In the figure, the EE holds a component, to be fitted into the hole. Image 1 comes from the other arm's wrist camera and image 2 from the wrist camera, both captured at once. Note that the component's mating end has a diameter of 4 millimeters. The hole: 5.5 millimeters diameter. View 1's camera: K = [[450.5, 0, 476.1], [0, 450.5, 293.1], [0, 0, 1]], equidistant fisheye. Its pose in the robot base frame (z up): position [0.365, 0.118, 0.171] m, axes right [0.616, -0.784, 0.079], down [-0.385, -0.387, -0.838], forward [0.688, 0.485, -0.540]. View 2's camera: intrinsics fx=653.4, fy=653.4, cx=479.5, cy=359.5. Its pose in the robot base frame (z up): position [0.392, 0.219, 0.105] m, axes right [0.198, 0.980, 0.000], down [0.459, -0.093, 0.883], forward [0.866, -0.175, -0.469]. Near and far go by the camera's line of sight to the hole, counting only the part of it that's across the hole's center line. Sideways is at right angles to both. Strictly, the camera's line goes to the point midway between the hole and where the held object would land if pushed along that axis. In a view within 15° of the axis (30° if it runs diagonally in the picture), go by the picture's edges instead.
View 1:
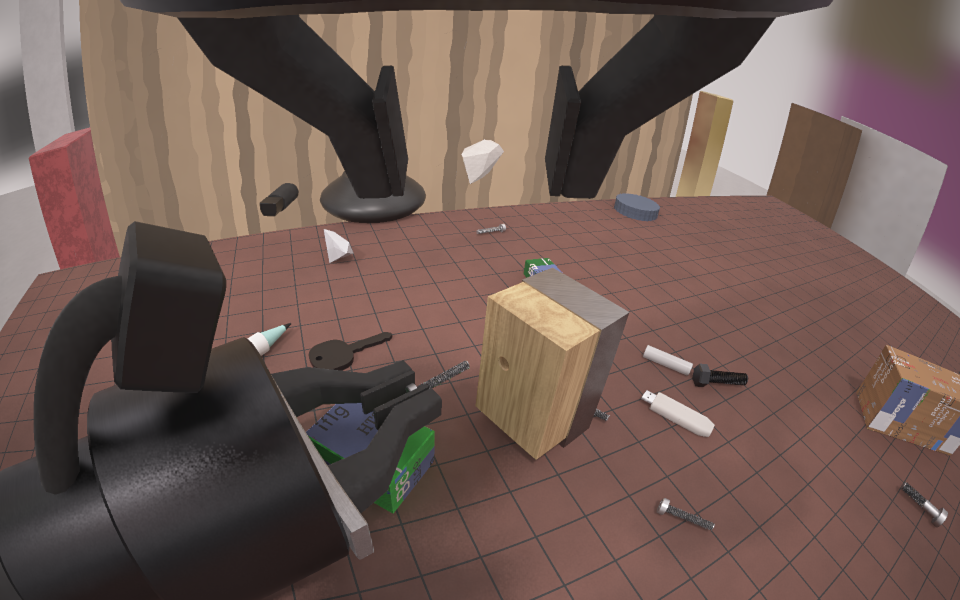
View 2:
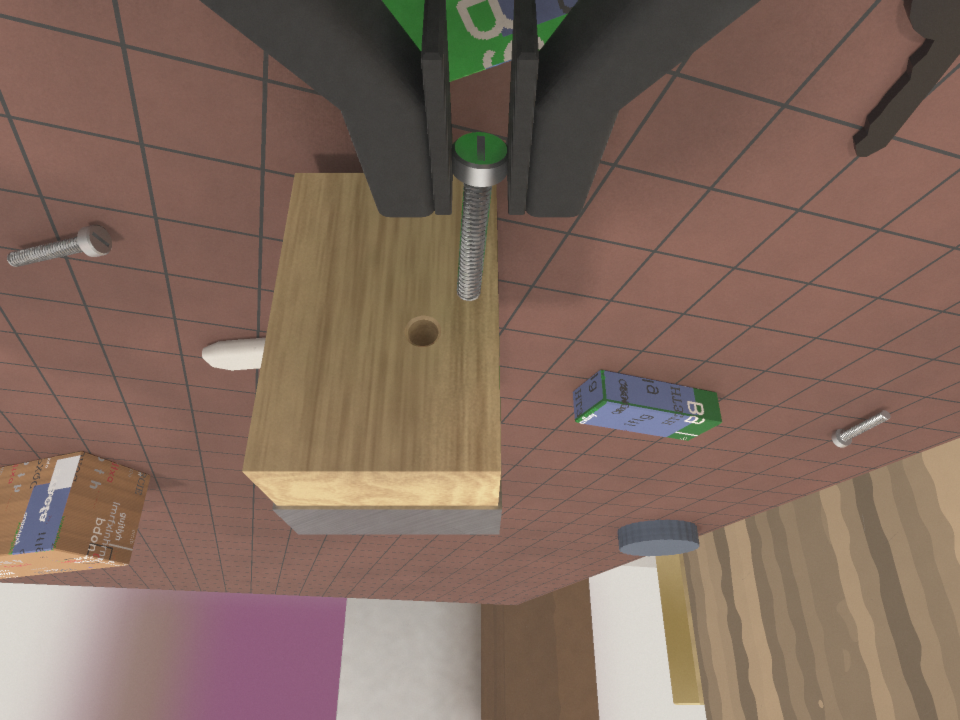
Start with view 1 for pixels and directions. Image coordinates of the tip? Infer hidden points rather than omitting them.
(467, 364)

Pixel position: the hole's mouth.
(503, 363)

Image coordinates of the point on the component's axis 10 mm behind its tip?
(447, 375)

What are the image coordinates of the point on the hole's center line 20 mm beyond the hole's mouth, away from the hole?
(466, 383)

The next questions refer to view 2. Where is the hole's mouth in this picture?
(422, 331)

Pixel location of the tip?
(468, 292)

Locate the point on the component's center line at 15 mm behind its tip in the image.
(474, 223)

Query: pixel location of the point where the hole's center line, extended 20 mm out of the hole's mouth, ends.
(412, 265)

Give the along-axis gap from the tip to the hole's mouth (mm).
12.7

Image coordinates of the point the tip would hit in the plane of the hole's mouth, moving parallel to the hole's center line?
(469, 332)

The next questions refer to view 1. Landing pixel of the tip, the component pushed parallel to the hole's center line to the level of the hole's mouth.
(490, 352)

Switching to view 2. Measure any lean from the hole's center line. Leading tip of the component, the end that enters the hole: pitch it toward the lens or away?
Away

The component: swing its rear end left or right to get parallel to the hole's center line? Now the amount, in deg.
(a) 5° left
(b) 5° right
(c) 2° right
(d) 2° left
a

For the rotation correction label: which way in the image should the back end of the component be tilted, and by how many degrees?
Left, 5°

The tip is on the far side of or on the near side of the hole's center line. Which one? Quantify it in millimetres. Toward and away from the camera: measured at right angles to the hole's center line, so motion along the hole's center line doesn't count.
1.1 mm to the near side

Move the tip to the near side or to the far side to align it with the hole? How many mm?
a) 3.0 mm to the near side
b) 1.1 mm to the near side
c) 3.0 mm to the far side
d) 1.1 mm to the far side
d
